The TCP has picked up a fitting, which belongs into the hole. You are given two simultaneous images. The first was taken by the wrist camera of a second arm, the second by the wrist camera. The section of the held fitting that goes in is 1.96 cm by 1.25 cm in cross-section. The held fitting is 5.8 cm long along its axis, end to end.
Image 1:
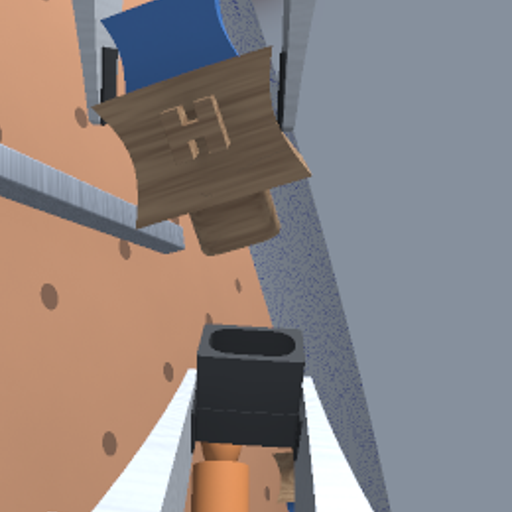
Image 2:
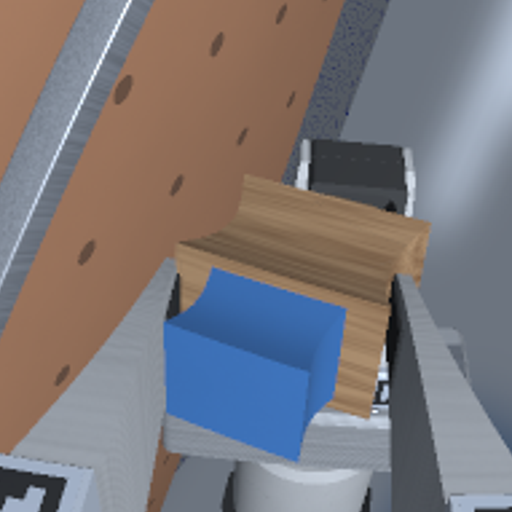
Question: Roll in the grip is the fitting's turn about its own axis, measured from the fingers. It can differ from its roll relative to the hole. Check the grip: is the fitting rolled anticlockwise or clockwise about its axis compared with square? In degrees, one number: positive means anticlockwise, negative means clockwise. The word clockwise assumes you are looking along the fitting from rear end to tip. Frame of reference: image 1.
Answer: -1
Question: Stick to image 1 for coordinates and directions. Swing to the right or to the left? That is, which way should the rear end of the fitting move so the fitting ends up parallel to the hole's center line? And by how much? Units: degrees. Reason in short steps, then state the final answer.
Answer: Tip at (242,240)
50 mm back along its center line: (174,38)
If it were straight, that would be at (251,27)
The difference has a component of 76.6 px to the left
At about 4.43 px/mm, that's 76.6 / 4.43 = 17.3 mm
Its rear end leans asin(17.3 / 50) = 20° that way, so its tip points to the right
Final answer: right, 20°
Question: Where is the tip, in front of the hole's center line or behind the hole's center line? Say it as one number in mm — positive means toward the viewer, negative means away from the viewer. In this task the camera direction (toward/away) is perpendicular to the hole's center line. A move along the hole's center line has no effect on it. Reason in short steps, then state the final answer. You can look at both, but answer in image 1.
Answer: Image 1: tip at (242,240), hole at (252,342)
Image 2: tip at (348,223), hole at (356,215)
Let g be the gap along the axis, d the offset away from image 1's camera, and s the offset to the right in image 1
s ≈ -3.8 mm
In image 1 it looks 23.9 mm out along the axis: 0.89 g + 0.45 d + 0.01 s = 23.9
In image 2 it looks 1.5 mm out along the axis: 0.54 g - 0.83 d + 0.14 s = 1.5
Solving: g = 21.2 mm, d = 11.3 mm
Final answer: -11.3
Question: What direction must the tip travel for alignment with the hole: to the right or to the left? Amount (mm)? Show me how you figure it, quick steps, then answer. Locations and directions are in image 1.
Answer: Tip at (242,240), hole at (252,342)
Gap along the axis ≈ 21.1 mm
Pushed straight in, it lands at (237,320)
Its miss has a component of 15.5 px to the left
Scale that way ≈ 4.12 px/mm
Offset = 15.5 / 4.12 = 3.8 mm
Final answer: right, 3.8 mm
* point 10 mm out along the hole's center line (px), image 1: (254,302)
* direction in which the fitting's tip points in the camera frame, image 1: [0.31, 0.91, 0.27]
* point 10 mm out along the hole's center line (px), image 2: (357,238)
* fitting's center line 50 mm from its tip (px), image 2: (253,364)
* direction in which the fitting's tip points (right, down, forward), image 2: [0.41, -0.36, 0.84]
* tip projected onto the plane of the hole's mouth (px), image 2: (346,175)
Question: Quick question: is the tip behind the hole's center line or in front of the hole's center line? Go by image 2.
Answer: in front
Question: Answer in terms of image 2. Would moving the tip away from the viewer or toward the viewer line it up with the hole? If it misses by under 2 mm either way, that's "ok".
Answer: away
